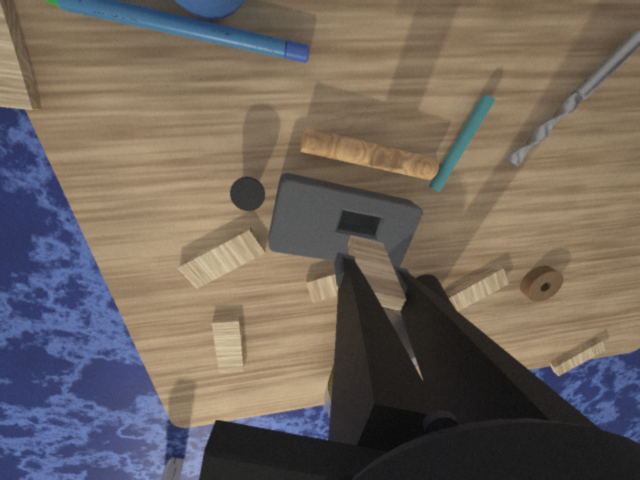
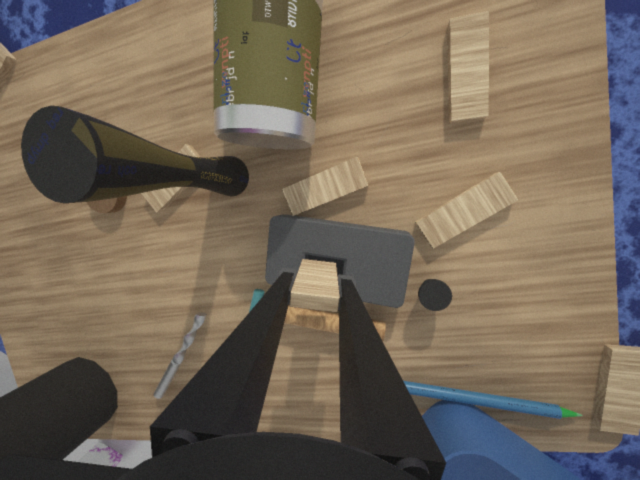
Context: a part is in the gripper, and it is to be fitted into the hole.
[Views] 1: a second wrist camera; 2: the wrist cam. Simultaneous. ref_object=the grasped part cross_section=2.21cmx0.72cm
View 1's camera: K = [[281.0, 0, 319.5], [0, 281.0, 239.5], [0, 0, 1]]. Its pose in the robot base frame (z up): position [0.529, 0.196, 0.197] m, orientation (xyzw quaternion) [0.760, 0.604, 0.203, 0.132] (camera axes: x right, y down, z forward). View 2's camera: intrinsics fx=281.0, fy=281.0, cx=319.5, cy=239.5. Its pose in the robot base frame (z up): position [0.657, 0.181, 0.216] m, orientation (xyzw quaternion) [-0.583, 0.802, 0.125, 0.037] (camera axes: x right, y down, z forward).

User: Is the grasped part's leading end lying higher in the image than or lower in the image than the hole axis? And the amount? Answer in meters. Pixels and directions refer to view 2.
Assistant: 0.0059 m higher
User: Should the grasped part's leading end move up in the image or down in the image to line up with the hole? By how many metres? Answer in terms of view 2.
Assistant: 0.0059 m down
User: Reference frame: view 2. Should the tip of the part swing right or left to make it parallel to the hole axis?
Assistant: Right
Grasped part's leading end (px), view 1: [365, 243]
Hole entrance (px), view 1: [360, 224]
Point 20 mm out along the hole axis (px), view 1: [368, 236]
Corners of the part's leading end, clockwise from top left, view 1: [350, 235], [382, 243], [379, 252], [347, 244]
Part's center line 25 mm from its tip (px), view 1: [370, 262]
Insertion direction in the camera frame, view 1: [-0.15, -0.45, 0.88]
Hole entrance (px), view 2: [323, 267]
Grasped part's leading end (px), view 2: [318, 266]
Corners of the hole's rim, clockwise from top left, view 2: [304, 254], [344, 261], [341, 280], [302, 273]
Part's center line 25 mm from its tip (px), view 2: [317, 277]
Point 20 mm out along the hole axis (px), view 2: [317, 275]
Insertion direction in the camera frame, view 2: [0.20, -0.16, 0.97]
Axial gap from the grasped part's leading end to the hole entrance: 0.0188 m
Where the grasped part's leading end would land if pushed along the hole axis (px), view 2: [323, 259]
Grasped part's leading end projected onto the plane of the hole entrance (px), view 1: [357, 231]
